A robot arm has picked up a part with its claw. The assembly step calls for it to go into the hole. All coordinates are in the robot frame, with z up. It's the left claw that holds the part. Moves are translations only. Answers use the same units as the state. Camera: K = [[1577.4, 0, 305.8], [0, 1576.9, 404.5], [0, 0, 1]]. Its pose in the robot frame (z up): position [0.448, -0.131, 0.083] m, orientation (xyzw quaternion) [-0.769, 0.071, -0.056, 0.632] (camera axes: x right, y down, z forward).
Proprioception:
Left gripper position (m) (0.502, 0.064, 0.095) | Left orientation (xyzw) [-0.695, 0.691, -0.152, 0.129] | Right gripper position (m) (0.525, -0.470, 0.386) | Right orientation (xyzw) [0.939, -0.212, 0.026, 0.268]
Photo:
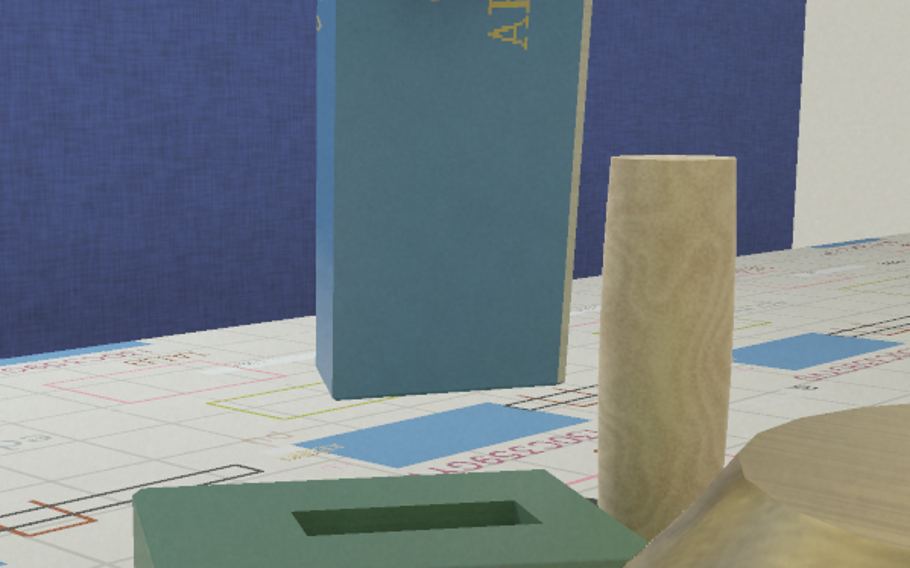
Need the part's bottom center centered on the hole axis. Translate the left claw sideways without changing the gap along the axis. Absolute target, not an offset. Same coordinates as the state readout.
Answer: (0.500, 0.067, 0.095)
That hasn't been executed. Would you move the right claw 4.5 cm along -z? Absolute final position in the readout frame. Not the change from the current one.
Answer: (0.525, -0.470, 0.341)
